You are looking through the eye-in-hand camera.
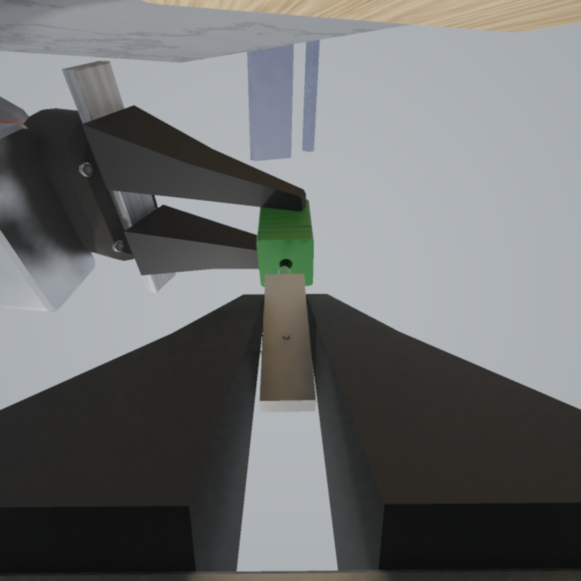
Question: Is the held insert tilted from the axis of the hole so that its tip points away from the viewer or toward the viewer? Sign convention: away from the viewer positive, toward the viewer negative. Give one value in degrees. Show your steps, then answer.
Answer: If it were straight, the held insert would be seen about 38° from end-on
It's seen about 35° from end-on
Its back end leans 38 - 35 = 3° toward the viewer, so its tip points away from the viewer
So: 3

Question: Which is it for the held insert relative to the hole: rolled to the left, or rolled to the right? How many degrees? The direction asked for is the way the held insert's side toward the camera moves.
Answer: 2 degrees right

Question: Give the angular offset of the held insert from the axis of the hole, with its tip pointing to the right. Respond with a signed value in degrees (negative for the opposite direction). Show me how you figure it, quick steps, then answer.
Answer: Tip at (284, 269)
30 mm back along its center line: (286, 343)
If it were straight, that would be at (284, 346)
The difference has a component of 1.4 px to the right
At about 4.22 px/mm, that's 1.4 / 4.22 = 0.3 mm
Its back end leans asin(0.3 / 30) = 1° that way, so its tip points to the left
So: -1

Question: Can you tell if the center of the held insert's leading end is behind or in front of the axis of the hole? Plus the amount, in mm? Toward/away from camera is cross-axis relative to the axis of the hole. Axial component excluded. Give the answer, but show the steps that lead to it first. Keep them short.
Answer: Tip at (284, 269), hole at (286, 264)
Gap along the axis ≈ 4.2 mm
Pushed straight in, it lands at (284, 260)
Its miss has a component of 3.4 px toward the viewer
Scale that way ≈ 2.56 px/mm
Offset = 3.4 / 2.56 = 1.3 mm
So: 1.3 mm in front

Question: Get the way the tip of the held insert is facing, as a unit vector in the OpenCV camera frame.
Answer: [-0.02, -0.63, 0.78]

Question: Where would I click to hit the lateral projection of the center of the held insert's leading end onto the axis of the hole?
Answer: (286, 272)
